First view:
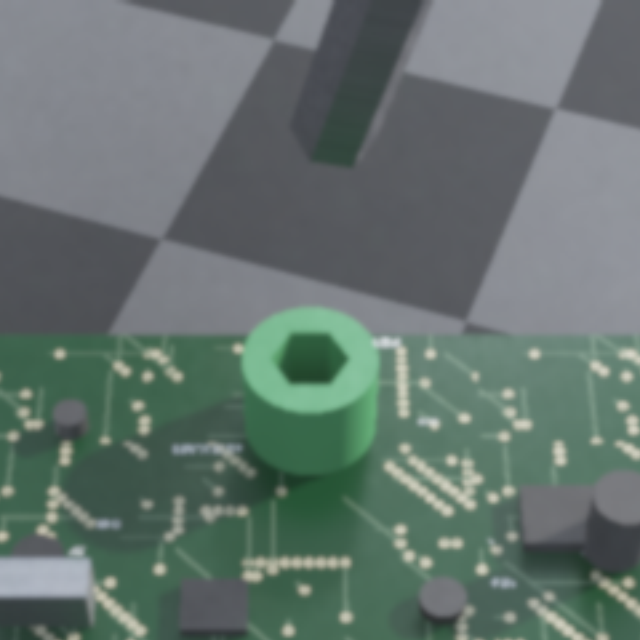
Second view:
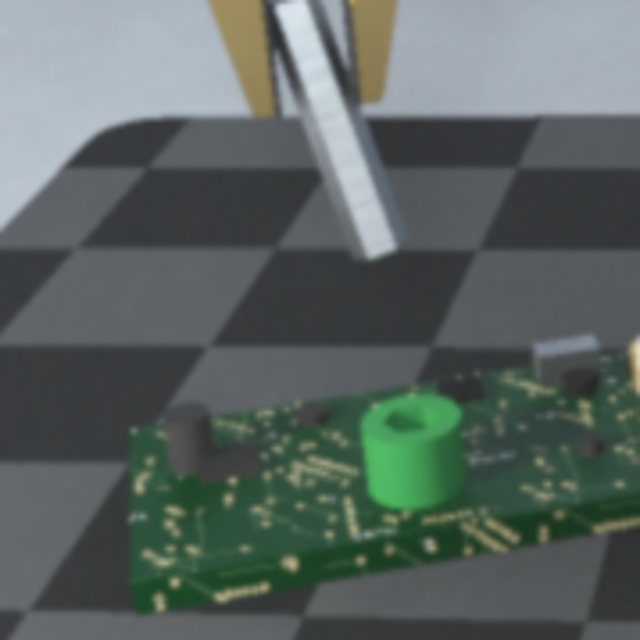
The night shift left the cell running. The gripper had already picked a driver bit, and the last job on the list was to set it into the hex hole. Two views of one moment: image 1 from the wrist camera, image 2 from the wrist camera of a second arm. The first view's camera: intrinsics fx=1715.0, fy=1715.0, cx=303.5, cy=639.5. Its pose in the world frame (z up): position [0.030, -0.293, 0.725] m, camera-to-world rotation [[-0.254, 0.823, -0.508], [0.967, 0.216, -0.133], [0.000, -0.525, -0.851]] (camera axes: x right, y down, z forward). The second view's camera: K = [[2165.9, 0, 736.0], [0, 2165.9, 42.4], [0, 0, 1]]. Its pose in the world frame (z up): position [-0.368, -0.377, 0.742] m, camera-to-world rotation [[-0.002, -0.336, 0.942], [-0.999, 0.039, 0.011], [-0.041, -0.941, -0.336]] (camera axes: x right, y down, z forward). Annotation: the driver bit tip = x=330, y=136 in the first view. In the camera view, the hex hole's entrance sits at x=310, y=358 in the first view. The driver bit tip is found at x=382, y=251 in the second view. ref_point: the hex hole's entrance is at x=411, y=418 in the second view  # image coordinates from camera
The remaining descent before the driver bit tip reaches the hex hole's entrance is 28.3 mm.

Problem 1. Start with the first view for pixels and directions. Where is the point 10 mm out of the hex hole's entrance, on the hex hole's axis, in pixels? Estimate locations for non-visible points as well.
x=310, y=293

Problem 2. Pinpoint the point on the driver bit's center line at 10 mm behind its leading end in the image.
x=358, y=66

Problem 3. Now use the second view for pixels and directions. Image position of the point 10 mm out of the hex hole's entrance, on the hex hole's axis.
x=405, y=357

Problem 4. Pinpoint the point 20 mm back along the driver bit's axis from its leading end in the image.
x=333, y=120

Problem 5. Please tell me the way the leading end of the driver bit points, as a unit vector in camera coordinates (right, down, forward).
[0.30, 0.93, 0.20]

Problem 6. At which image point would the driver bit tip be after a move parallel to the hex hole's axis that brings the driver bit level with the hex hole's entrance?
x=400, y=428

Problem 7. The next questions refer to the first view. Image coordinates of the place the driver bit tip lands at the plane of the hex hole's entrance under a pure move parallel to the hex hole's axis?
x=327, y=342

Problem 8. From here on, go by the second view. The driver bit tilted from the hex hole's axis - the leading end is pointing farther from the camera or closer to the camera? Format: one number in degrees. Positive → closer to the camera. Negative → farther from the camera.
+10.3

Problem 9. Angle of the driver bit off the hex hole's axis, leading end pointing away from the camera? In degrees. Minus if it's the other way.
-10.3

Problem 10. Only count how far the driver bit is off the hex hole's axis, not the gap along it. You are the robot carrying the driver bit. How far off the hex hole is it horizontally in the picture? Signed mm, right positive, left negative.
-1.7 mm

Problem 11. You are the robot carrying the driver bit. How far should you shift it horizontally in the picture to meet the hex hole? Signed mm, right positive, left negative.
+1.7 mm

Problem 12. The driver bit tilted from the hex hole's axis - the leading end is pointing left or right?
right

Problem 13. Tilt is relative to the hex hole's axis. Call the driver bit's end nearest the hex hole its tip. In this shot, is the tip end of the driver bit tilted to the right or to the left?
It's tilted to the right.

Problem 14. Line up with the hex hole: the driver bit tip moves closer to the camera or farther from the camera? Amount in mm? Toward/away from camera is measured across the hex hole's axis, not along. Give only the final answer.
2.4 mm farther

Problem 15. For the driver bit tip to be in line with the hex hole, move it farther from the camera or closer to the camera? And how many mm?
2.4 mm farther
